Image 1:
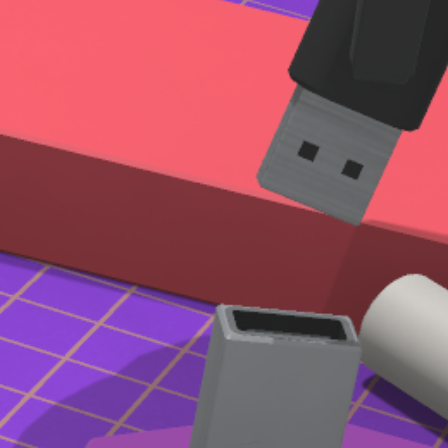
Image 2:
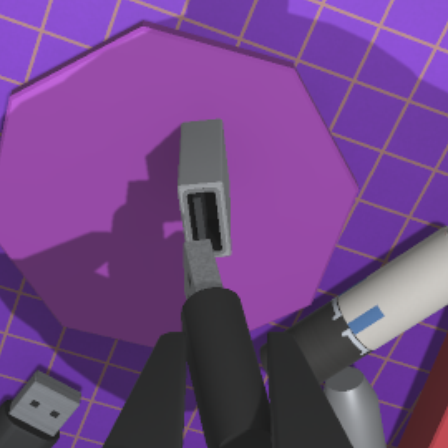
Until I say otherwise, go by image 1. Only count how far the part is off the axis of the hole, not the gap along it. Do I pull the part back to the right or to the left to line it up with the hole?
right
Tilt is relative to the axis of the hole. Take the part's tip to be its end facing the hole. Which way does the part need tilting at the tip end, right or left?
Right
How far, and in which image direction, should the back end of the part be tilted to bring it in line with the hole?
12.6° to the left
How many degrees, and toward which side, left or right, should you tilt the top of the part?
12.6 degrees, left
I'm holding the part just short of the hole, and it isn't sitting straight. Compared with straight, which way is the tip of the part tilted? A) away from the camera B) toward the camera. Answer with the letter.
B
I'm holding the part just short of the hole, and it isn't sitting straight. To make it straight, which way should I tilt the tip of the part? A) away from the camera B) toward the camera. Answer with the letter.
A
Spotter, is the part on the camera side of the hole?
Yes
